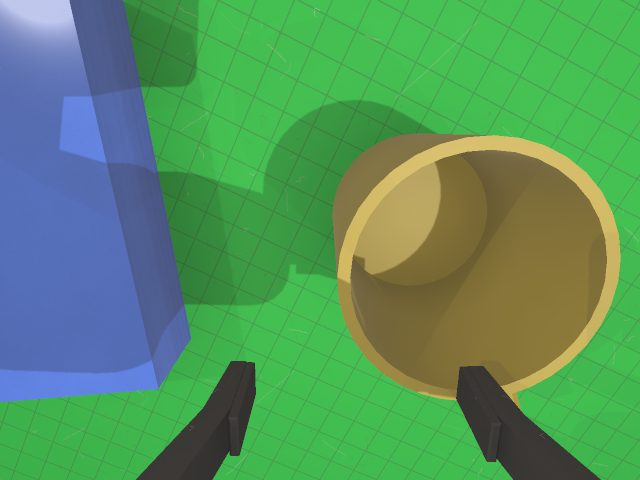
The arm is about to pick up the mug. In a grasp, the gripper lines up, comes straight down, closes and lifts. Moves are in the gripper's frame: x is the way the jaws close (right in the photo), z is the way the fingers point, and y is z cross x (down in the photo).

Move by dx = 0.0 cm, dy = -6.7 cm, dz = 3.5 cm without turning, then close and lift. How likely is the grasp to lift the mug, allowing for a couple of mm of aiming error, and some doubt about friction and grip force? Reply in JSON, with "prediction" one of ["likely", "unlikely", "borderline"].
{"prediction": "unlikely"}

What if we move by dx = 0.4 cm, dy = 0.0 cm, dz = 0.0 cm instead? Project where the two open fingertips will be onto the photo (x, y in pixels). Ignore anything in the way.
[269, 378] and [470, 382]

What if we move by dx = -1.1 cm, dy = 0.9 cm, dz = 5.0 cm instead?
[248, 327] and [389, 330]

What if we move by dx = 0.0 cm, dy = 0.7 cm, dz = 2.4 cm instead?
[267, 355] and [434, 359]

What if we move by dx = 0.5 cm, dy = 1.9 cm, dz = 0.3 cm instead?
[274, 428] and [463, 432]

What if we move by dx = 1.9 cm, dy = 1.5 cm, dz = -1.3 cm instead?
[321, 457] and [541, 462]

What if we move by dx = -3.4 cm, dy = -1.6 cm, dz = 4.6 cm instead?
[186, 271] and [337, 274]
